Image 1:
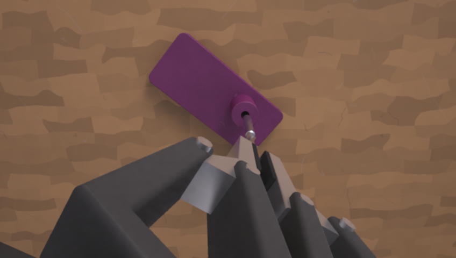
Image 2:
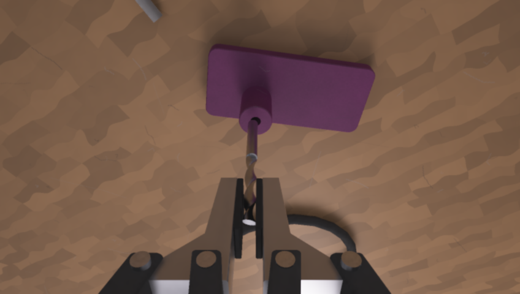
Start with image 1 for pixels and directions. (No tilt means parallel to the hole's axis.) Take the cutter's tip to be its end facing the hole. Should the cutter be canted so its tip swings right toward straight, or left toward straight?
Left
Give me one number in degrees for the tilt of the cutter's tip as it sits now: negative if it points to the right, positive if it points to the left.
-2°
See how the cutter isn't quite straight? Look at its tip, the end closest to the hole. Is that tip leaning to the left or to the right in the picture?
Right
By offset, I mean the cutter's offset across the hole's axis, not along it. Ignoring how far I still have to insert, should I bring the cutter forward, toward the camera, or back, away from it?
I should bring it forward.
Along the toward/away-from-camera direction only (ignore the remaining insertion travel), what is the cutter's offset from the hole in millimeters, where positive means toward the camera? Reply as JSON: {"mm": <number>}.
{"mm": -1.3}
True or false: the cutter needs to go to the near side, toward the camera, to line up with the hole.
True
